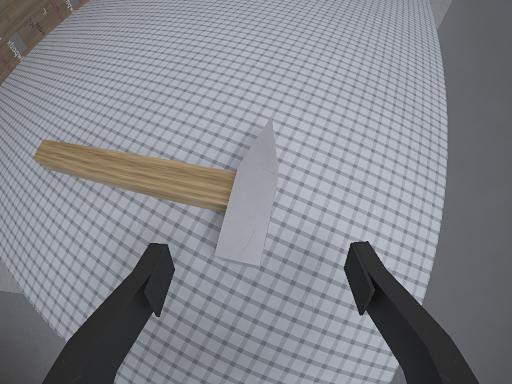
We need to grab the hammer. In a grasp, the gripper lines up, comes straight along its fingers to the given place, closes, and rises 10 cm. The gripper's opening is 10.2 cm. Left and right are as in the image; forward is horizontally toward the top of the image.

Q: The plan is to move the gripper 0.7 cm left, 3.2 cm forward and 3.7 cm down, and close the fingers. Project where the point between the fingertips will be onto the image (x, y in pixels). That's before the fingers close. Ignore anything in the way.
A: [249, 221]

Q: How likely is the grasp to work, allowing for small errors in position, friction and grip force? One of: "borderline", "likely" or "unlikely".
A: likely

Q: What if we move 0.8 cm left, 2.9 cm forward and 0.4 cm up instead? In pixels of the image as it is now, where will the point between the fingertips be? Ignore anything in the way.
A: [244, 208]

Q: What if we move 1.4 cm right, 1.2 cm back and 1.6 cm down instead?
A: [282, 280]
